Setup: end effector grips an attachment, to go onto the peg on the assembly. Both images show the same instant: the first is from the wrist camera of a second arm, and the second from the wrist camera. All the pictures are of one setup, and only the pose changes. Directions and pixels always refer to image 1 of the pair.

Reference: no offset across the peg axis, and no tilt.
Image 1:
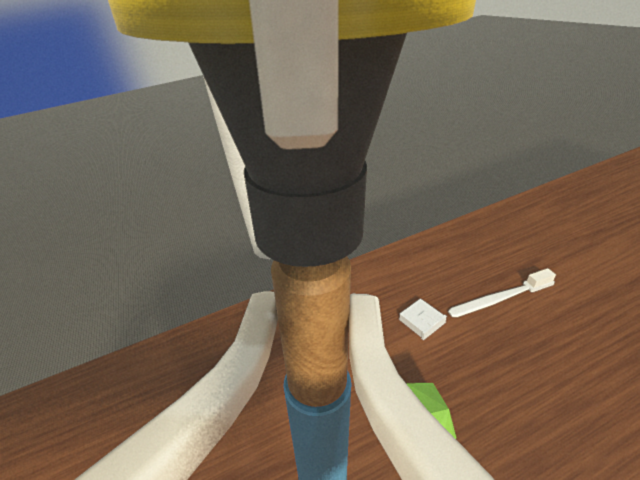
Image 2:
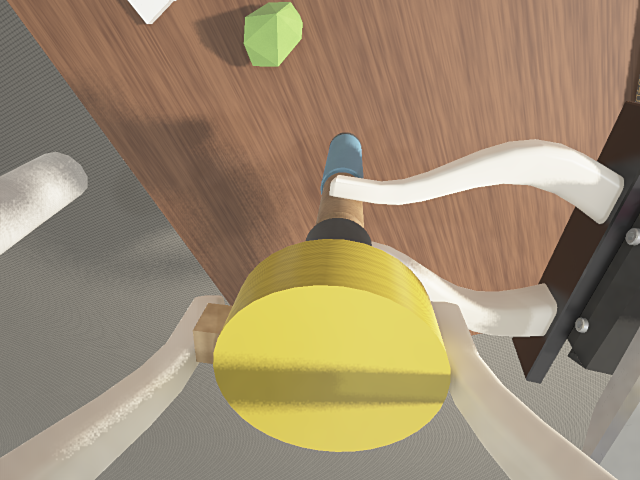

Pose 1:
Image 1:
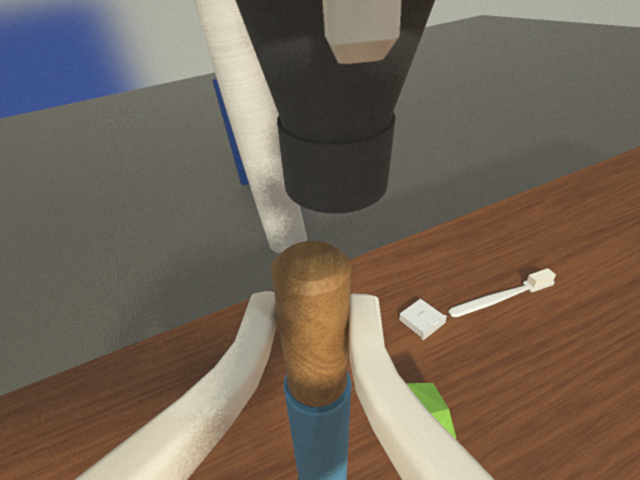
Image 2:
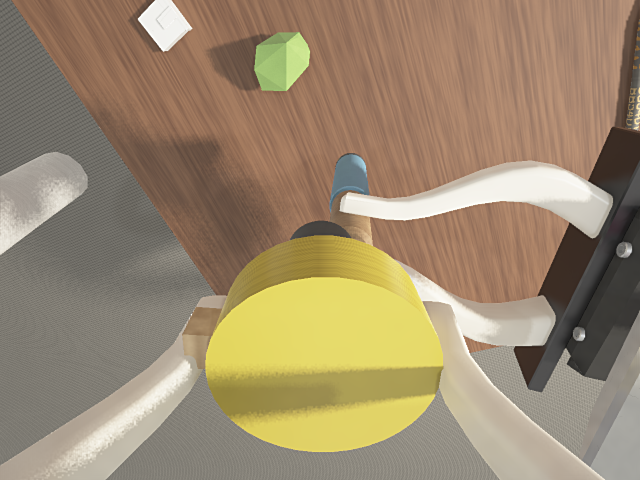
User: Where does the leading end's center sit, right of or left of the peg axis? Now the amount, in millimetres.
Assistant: Right, 6 mm
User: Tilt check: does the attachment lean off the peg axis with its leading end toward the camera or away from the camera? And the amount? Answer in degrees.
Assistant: Away, 5.2°
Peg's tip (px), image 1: (310, 259)

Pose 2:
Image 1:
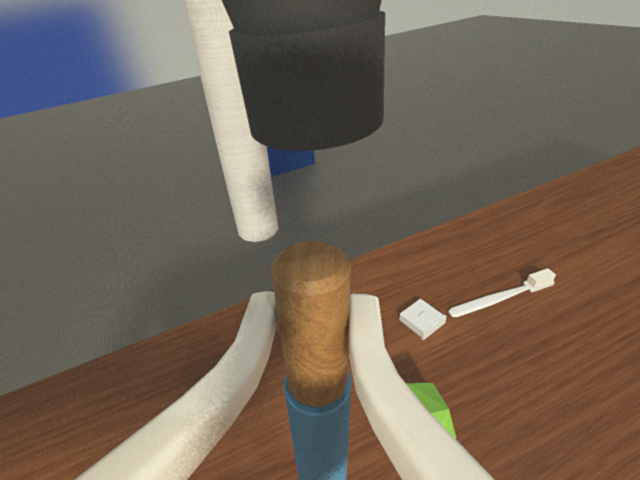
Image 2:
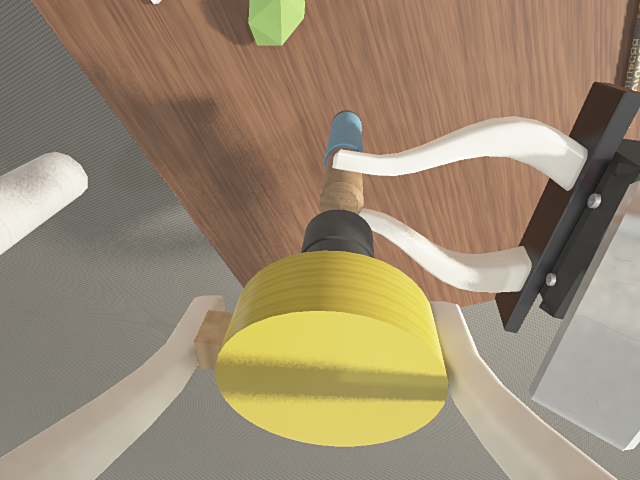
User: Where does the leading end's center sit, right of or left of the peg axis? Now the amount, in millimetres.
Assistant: Right, 2 mm
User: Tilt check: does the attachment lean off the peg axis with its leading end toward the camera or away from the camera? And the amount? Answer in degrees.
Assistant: 0.0°
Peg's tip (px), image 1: (310, 259)

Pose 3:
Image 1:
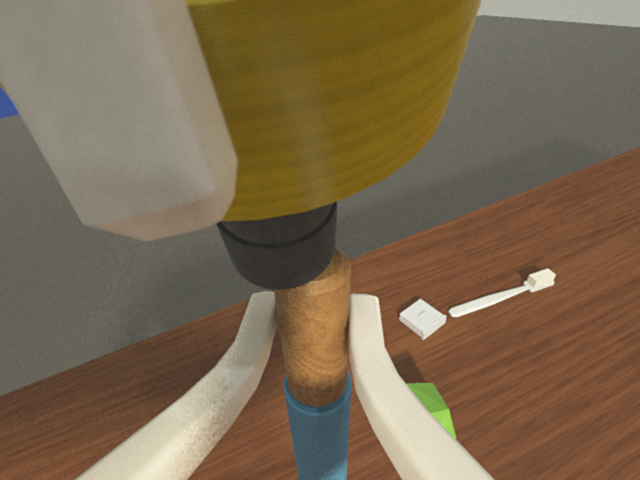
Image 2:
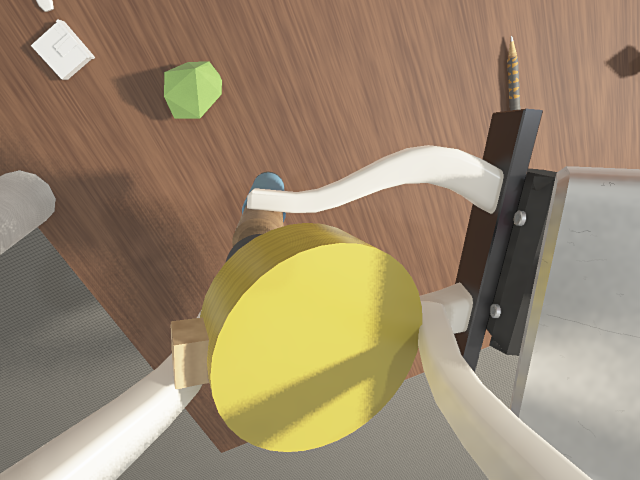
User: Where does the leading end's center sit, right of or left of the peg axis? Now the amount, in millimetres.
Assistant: Left, 6 mm
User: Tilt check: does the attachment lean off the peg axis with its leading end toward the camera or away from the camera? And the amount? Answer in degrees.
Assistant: Away, 18.4°
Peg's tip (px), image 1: (310, 259)
